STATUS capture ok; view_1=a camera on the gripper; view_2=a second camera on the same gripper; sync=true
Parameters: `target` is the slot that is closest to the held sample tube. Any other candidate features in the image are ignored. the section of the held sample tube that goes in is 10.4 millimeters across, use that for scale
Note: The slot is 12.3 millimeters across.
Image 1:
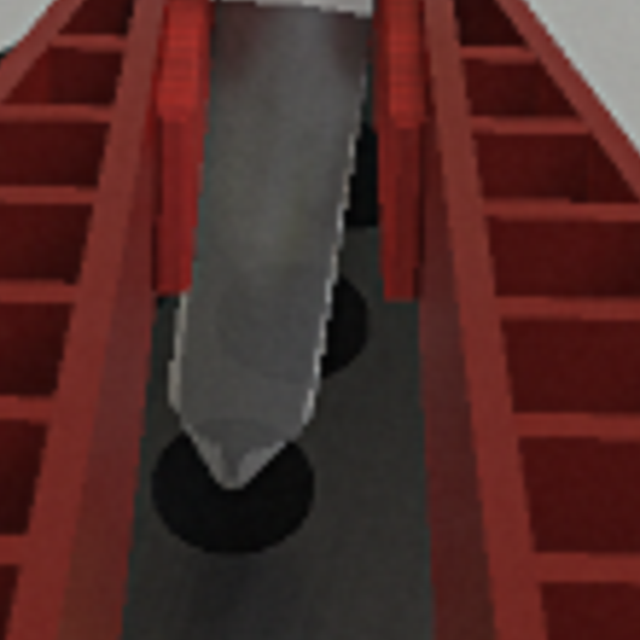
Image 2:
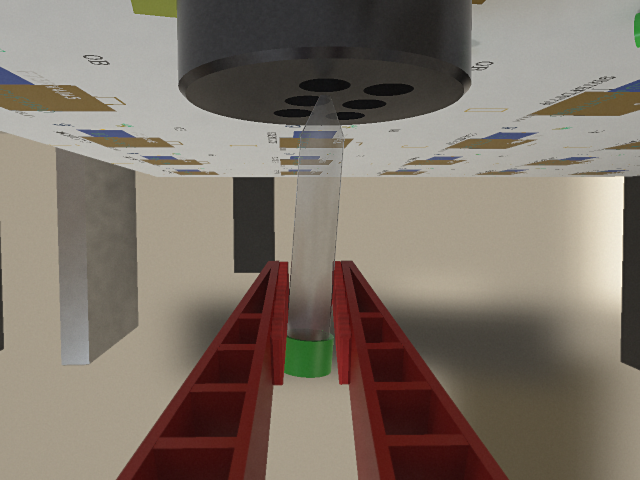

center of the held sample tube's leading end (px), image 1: [231, 472]
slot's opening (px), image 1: [232, 484]
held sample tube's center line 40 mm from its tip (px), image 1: [283, 87]
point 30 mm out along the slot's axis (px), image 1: [235, 205]
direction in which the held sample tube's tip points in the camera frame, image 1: [-0.09, 0.81, 0.58]
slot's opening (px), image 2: [324, 85]
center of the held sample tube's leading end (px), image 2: [325, 96]
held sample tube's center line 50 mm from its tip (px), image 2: [309, 308]
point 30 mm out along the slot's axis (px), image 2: [325, 213]
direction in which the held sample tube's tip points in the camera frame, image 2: [0.07, -1.00, -0.03]
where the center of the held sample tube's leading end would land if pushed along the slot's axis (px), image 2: [325, 84]
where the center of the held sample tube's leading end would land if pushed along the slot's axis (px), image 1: [230, 496]

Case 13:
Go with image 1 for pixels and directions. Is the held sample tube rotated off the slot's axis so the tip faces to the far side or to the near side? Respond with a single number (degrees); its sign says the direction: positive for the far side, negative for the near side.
0

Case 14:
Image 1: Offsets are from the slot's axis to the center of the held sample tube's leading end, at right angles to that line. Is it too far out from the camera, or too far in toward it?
Too far in toward the camera, 1.0 mm.

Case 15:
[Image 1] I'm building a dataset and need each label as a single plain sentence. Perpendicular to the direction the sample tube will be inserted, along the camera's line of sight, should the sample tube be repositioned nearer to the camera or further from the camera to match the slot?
It should be repositioned further from the camera.

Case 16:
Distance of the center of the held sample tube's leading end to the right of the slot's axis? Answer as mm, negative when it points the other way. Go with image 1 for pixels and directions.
-0.1

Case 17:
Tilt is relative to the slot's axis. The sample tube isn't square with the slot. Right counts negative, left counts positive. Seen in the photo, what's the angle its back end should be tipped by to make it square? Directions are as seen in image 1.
5°

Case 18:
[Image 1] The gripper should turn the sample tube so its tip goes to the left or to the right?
So the tip goes to the right.
